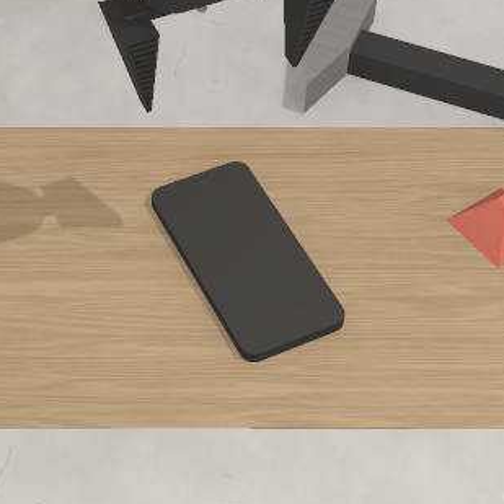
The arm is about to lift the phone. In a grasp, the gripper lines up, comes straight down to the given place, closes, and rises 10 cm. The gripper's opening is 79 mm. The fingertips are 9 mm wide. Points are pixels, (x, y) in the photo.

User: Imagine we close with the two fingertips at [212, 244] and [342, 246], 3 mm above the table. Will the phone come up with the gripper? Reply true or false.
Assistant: false
